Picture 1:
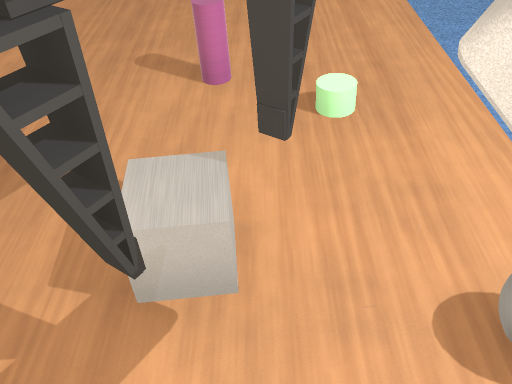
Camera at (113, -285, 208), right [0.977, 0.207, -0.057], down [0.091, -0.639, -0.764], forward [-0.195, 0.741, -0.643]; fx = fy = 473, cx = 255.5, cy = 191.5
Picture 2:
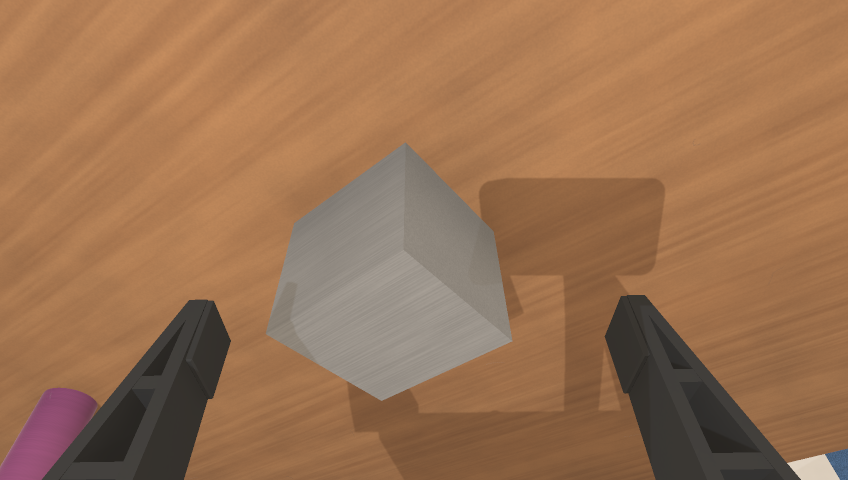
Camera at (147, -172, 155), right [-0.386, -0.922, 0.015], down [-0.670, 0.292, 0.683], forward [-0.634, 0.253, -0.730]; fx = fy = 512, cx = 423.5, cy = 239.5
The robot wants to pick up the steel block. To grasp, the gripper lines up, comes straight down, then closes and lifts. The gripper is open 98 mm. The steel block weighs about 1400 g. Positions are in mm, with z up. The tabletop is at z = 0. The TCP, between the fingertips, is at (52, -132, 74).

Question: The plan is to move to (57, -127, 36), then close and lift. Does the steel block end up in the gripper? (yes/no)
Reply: no

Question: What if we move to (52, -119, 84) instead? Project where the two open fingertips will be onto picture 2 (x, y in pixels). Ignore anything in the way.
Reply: (167, 367) and (568, 362)

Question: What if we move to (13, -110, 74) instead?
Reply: (245, 411) and (559, 406)

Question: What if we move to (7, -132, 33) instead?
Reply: (332, 300) and (598, 298)

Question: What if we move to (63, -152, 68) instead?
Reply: (268, 252) and (679, 248)
